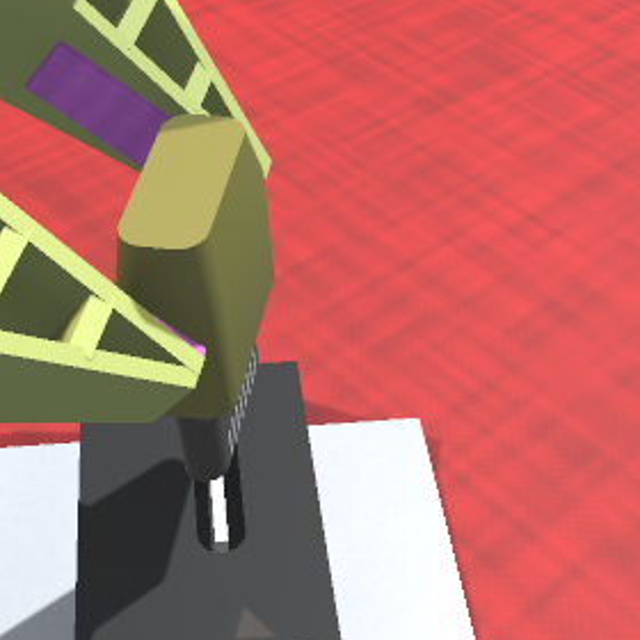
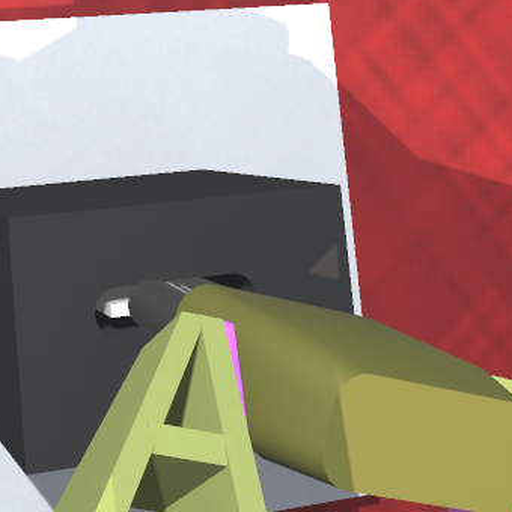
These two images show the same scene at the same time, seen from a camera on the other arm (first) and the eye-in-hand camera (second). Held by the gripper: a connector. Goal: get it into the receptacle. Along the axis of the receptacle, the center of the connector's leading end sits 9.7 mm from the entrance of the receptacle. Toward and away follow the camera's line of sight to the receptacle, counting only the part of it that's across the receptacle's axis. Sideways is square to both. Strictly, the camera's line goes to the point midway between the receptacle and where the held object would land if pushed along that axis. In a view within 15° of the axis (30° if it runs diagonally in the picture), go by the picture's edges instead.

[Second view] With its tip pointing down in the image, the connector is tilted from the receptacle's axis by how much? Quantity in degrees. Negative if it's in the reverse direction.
-4
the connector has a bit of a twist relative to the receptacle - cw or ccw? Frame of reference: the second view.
cw
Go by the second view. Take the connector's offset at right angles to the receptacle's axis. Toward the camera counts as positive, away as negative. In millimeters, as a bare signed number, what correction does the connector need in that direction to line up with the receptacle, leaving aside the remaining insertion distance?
-1.0
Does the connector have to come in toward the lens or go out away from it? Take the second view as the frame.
out
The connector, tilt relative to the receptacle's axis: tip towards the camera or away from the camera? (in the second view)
towards
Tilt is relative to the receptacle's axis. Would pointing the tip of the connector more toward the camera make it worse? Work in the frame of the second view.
Yes
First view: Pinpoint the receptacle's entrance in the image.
(217, 482)
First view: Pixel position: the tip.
(223, 412)
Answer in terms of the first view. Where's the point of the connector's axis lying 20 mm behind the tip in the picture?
(199, 270)
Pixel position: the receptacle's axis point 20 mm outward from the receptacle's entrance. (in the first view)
(215, 343)
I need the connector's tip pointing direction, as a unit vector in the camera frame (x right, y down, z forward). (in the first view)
[0.03, 0.73, 0.69]
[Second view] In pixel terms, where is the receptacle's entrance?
(176, 304)
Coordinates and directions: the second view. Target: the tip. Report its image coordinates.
(208, 314)
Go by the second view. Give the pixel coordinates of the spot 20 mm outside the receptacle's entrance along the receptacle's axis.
(269, 344)
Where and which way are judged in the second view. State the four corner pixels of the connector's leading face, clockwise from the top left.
(134, 275), (290, 308), (280, 353), (123, 321)
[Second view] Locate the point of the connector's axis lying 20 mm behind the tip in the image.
(337, 389)
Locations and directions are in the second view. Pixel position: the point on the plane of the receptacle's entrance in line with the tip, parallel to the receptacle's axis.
(169, 297)
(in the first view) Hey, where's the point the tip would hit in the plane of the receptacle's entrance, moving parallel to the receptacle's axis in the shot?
(224, 476)
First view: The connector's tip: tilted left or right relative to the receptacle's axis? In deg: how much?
6° right
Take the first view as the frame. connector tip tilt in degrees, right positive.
6
